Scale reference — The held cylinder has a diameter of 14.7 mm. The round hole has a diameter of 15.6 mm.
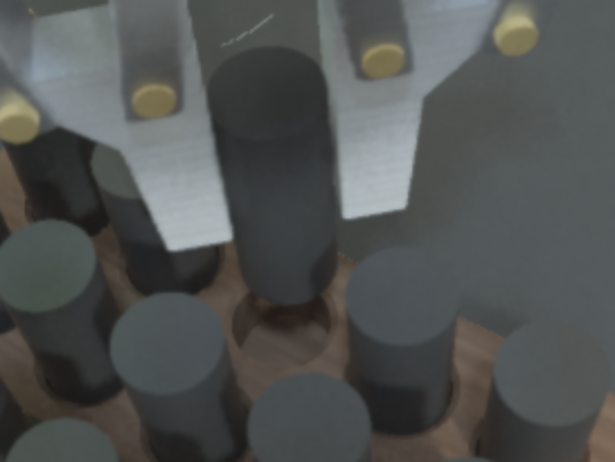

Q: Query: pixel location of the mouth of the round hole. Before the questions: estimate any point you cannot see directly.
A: [280, 319]
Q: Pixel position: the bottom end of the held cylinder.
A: [288, 261]
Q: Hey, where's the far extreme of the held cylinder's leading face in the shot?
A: [282, 220]
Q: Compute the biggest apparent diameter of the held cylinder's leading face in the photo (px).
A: 99
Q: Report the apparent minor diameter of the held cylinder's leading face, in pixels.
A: 84
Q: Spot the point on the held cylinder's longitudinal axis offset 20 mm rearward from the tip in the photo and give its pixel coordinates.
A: [278, 183]
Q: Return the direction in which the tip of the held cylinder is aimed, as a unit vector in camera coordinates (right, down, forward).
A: [0.01, 0.60, 0.80]
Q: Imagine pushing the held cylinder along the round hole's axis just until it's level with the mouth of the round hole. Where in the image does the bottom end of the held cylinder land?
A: [294, 299]
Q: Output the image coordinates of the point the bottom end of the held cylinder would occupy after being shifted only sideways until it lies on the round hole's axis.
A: [274, 282]
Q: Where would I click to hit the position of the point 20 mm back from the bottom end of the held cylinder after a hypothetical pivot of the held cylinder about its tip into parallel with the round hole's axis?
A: [277, 180]
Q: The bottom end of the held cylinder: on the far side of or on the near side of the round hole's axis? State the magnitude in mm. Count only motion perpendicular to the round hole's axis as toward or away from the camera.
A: 3.2 mm to the far side
